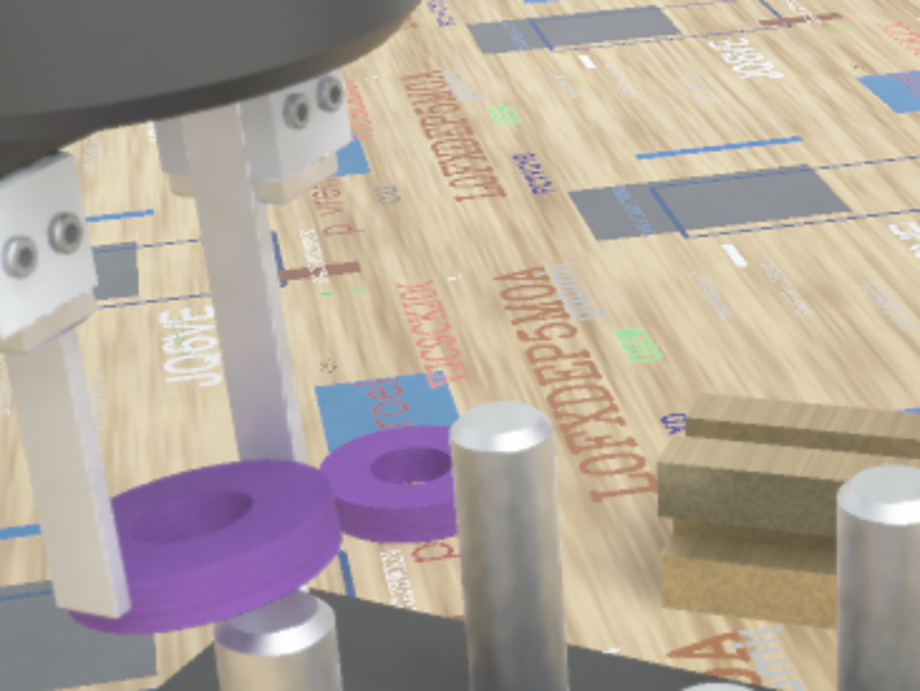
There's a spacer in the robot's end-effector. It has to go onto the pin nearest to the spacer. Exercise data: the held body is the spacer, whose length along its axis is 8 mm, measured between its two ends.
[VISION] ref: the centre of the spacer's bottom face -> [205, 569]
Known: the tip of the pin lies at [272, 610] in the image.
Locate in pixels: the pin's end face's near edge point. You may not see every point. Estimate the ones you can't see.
[275, 633]
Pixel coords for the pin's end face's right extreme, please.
[318, 603]
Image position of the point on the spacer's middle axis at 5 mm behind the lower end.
[196, 536]
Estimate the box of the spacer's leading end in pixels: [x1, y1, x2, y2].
[66, 511, 342, 635]
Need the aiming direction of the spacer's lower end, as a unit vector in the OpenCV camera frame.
[0.20, 0.93, 0.31]
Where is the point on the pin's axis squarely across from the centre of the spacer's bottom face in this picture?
[268, 580]
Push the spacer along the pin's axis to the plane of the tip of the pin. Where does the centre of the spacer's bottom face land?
[209, 599]
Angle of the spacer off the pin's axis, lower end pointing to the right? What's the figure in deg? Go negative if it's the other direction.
7
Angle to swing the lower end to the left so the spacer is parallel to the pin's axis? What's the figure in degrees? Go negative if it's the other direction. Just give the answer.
7
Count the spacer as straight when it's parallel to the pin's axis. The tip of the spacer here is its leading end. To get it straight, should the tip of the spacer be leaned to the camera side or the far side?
Lean it 6° to the far side.
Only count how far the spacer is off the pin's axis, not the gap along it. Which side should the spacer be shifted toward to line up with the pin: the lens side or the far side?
the lens side
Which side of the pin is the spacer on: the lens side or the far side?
the far side
